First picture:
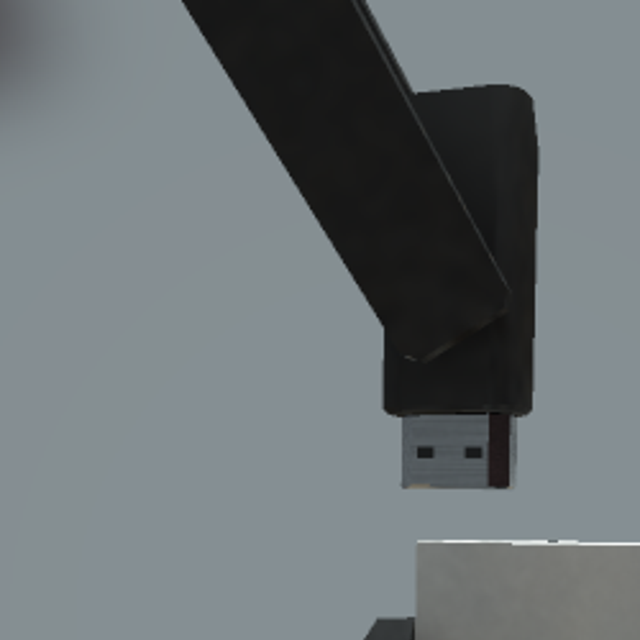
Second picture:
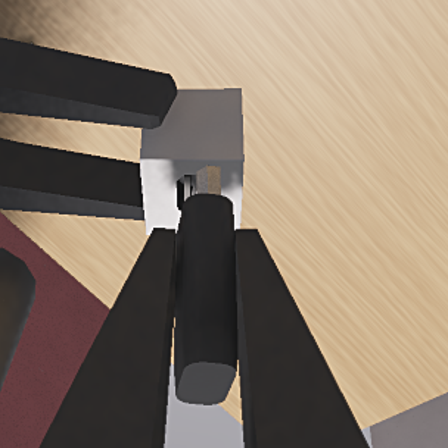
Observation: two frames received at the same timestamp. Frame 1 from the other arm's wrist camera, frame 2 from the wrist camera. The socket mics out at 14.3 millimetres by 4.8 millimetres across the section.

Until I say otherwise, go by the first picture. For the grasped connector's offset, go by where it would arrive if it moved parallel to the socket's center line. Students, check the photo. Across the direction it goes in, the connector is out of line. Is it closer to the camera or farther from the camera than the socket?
Farther
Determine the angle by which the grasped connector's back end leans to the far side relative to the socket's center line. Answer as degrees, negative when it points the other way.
1
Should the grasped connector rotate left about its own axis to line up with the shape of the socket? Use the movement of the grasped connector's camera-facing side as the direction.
No
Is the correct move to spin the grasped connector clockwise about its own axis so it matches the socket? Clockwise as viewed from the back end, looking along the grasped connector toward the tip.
No
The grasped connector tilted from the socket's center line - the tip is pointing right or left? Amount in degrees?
0°
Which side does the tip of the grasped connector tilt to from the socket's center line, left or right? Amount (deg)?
0°
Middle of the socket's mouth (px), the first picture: (535, 541)
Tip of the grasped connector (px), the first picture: (455, 488)
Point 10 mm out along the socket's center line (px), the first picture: (537, 456)
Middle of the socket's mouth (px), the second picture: (187, 195)
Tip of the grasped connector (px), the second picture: (203, 186)
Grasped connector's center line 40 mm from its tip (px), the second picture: (205, 352)
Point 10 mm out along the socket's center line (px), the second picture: (186, 229)
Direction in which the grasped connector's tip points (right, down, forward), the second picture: [0.05, -0.77, 0.63]
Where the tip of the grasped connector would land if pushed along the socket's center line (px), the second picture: (203, 164)
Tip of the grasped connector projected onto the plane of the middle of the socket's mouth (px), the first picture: (454, 540)
